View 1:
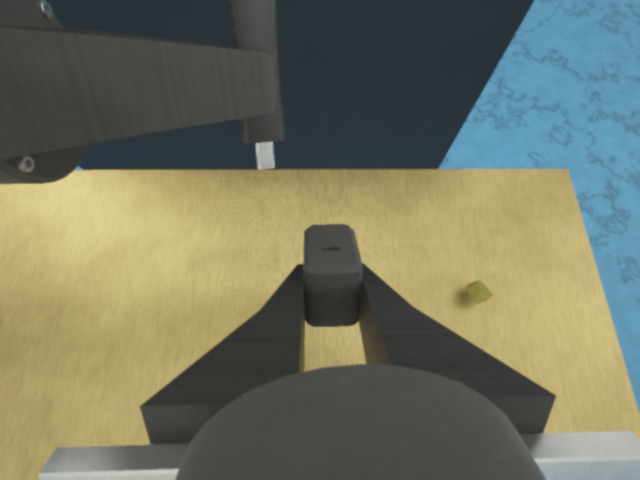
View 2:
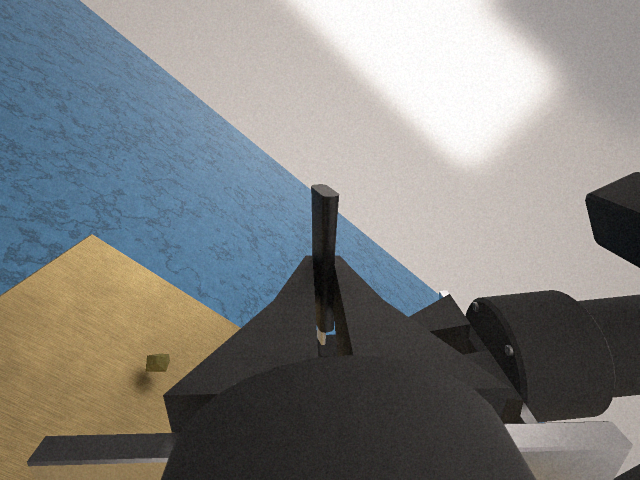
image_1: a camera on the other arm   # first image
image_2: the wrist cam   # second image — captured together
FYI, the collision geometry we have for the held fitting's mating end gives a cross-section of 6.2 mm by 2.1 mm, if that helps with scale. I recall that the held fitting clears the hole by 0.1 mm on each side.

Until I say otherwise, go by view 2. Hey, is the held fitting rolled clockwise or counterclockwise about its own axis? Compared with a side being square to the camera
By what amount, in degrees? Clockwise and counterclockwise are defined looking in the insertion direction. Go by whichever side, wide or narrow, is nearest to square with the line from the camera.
Unclear from this view: somewhere between 17 deg counterclockwise and 45 deg counterclockwise. I'd look again from closer, or from another side.
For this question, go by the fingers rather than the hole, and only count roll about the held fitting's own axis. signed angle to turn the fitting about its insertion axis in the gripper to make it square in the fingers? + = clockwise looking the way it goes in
+18°
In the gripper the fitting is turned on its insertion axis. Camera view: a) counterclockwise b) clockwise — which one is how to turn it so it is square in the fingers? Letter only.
b
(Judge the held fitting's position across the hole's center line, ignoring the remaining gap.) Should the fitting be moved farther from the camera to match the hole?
Yes
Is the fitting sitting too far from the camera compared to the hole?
No
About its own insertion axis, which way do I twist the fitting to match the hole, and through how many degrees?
Clockwise, through 18 degrees.
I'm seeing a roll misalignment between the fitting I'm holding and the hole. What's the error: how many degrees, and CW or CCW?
18° CCW
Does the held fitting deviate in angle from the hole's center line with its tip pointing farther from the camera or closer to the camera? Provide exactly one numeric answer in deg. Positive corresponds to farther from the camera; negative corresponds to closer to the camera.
0
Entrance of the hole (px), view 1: (331, 248)
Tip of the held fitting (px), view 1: (266, 168)
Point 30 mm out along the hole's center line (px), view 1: (332, 165)
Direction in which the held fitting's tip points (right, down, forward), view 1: [0.00, 0.87, 0.49]
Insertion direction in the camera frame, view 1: [0.00, 0.87, 0.49]
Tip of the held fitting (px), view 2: (321, 340)
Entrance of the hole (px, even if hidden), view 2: (356, 345)
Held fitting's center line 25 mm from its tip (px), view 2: (322, 289)
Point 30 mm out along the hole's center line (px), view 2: (360, 294)
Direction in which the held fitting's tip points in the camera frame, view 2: [-0.02, 0.91, 0.41]
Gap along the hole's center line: 23.1 mm
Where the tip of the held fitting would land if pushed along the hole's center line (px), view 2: (320, 381)
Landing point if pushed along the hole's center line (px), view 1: (270, 224)
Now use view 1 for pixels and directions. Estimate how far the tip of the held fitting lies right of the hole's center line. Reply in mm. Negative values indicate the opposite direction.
-22.2
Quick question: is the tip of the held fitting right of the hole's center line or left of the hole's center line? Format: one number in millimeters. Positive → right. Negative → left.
-22.2
